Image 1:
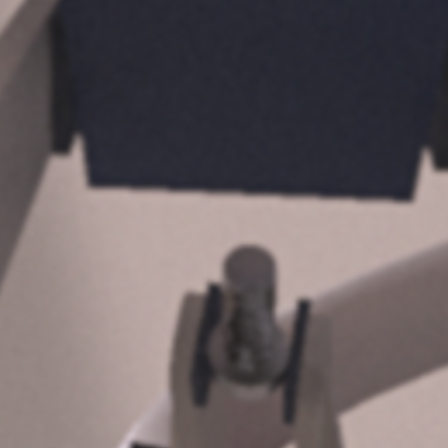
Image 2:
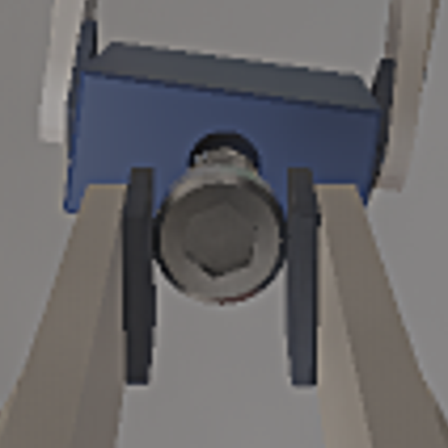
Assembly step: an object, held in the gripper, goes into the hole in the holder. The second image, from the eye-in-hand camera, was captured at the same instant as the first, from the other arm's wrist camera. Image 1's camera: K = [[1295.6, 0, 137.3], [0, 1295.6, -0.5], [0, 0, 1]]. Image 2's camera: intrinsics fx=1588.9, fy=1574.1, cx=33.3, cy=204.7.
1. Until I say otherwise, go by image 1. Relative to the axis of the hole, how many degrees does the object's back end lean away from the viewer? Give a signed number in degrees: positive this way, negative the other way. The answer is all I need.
0
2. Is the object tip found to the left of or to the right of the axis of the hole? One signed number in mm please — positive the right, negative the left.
0
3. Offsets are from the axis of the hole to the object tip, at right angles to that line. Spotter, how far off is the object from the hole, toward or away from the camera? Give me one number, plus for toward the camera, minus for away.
+3 mm
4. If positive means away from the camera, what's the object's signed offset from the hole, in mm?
-3 mm
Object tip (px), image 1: (249, 267)
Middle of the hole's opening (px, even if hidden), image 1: (256, 129)
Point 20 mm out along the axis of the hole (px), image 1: (252, 213)
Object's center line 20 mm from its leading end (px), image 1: (248, 331)
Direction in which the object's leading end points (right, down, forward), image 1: [-0.06, -0.64, -0.76]
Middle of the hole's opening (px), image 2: (224, 166)
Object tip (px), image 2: (222, 182)
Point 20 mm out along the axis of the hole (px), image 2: (221, 194)
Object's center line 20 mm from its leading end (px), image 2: (220, 216)
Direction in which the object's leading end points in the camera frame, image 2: [0.12, -0.18, 0.98]
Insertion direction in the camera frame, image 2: [0.13, -0.18, 0.97]
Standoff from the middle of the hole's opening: 30 mm
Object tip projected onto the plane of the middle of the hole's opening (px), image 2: (226, 143)
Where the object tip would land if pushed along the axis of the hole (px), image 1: (254, 150)
